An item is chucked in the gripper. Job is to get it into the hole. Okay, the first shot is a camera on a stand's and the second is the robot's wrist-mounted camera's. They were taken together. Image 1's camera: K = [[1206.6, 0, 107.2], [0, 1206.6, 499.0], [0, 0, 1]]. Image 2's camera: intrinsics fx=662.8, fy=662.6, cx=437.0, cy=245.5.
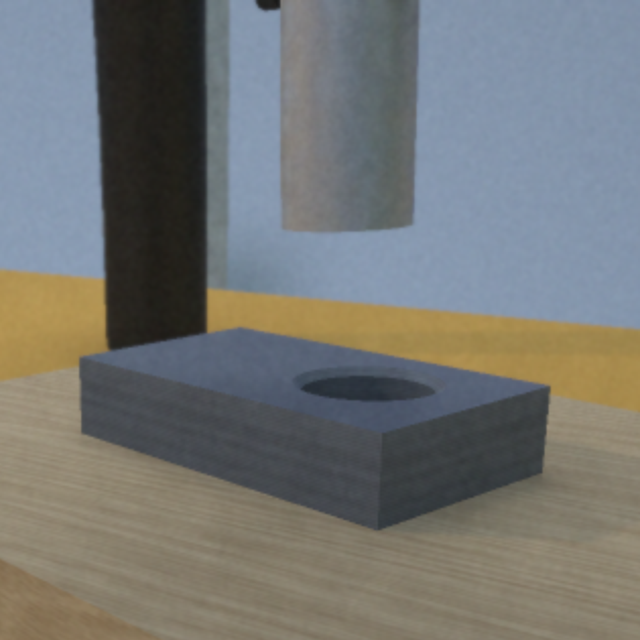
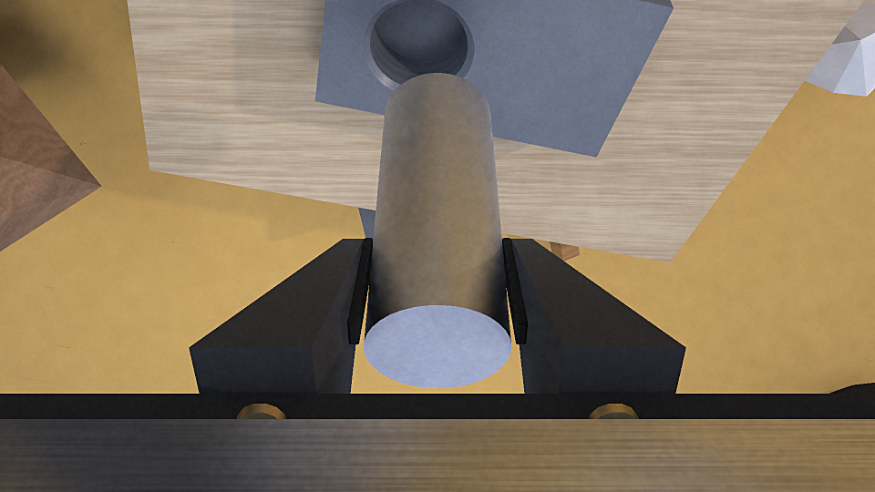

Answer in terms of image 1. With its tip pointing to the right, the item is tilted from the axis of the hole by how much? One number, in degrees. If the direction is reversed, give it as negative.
2

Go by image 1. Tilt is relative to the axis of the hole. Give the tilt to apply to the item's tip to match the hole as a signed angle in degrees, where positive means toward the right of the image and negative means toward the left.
-2°

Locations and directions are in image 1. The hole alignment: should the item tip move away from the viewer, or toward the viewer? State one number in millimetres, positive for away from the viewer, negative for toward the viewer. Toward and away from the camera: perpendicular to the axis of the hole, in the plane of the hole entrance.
-2.4

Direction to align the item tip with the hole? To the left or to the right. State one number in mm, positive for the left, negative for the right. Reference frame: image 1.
-4.8

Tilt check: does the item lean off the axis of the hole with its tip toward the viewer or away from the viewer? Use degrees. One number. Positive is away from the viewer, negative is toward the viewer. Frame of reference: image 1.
-1
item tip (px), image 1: [346, 225]
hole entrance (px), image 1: [367, 382]
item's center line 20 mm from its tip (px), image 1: [347, 102]
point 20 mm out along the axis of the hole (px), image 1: [373, 268]
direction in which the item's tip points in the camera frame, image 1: [0.05, 0.95, 0.30]
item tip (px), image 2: [437, 118]
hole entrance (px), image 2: [418, 50]
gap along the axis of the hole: 26.8 mm
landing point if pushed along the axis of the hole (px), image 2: [441, 50]
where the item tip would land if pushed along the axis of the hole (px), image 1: [340, 378]

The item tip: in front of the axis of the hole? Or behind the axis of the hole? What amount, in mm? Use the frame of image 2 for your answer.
0.5 mm in front

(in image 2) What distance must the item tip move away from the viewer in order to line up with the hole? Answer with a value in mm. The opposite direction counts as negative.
0.5
